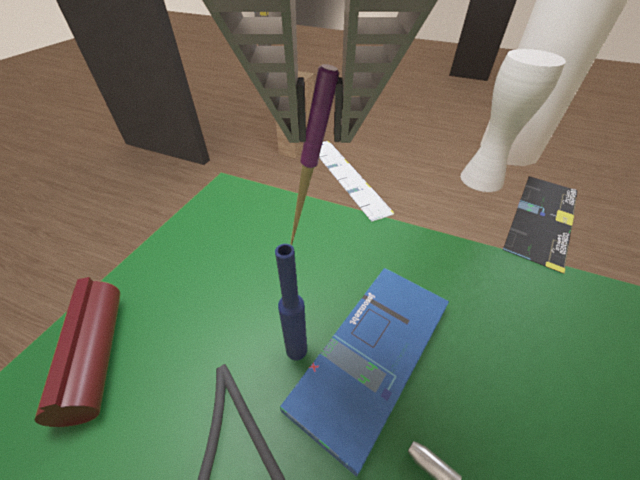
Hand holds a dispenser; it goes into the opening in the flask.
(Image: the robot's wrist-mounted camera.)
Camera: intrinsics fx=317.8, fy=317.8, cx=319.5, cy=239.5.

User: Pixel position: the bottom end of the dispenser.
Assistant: (291, 244)
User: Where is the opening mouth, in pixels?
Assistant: (284, 250)
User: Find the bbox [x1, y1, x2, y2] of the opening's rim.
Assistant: [277, 245, 291, 255]
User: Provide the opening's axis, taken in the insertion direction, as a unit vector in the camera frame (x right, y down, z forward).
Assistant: [0.00, 0.69, 0.72]
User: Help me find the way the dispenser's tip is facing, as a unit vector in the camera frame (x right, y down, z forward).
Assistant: [-0.21, 0.71, 0.68]
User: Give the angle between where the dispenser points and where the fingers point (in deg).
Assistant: 12.5 deg
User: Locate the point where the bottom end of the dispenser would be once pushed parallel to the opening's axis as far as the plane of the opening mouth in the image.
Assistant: (291, 248)
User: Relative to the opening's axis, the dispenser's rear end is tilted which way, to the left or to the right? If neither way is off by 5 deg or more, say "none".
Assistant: right
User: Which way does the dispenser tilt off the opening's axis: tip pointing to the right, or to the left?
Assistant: left
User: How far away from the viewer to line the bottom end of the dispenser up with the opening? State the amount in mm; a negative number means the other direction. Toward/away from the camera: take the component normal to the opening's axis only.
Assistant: -1
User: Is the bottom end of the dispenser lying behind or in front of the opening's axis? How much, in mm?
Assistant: behind, 1 mm
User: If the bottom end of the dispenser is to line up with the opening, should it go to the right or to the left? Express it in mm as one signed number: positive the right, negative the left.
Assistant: -4
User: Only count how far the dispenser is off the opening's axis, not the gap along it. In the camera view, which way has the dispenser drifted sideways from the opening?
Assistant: To the right
